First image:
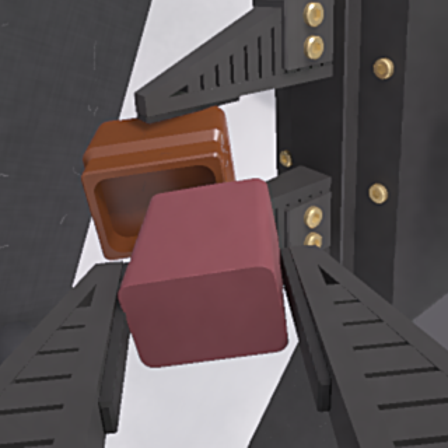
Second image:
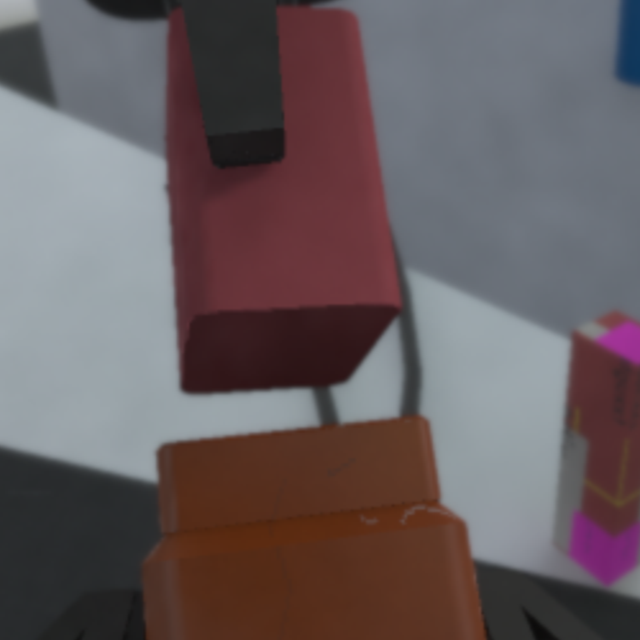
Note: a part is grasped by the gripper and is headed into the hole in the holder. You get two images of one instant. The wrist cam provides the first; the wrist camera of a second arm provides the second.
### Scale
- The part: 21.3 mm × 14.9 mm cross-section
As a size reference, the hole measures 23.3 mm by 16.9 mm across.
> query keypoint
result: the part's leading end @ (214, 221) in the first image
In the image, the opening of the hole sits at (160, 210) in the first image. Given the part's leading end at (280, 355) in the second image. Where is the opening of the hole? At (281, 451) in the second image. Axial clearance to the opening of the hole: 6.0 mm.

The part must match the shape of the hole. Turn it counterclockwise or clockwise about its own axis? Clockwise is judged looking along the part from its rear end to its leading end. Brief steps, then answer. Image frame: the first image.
Across its leading end, its midline runs from (158, 230) to (272, 211)
Matched to the hole, that would run from (157, 227) to (273, 214)
So it's rolled about 3° counterclockwise
Answer: Clockwise

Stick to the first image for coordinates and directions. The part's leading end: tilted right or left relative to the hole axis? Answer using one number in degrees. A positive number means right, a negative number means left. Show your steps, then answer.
Leading end at (214, 221)
20 mm back along its center line: (206, 297)
If it were straight, that would be at (216, 298)
The difference has a component of 9.6 px left
At about 6.94 px/mm, that's 9.6 / 6.94 = 1.4 mm
Its rear end leans asin(1.4 / 20) = 4° that way, so its leading end points right
Answer: 4

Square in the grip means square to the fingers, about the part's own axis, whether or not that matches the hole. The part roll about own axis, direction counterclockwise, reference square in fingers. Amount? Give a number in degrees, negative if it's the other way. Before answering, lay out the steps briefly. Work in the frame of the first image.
Across its leading end, its midline runs from (158, 230) to (272, 211)
Square in the fingers, that would run from (156, 222) to (273, 220)
So it's rolled about 9° counterclockwise
Answer: 9

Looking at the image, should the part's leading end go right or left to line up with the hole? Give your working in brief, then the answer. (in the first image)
Leading end at (214, 221), hole at (160, 210)
Gap along the axis ≈ 6.0 mm
Pushed straight in, it lands at (214, 203)
Its miss has a component of 53.5 px right
Scale that way ≈ 5.18 px/mm
Offset = 53.5 / 5.18 = 10.3 mm
Answer: Left
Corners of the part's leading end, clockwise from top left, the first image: (147, 195), (265, 175), (279, 246), (168, 263)
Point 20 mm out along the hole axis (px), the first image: (148, 279)
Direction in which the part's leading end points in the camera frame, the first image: [0.04, -0.34, 0.94]
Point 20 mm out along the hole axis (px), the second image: (257, 235)
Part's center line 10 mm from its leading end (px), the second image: (268, 237)
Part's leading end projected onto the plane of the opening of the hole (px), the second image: (289, 433)
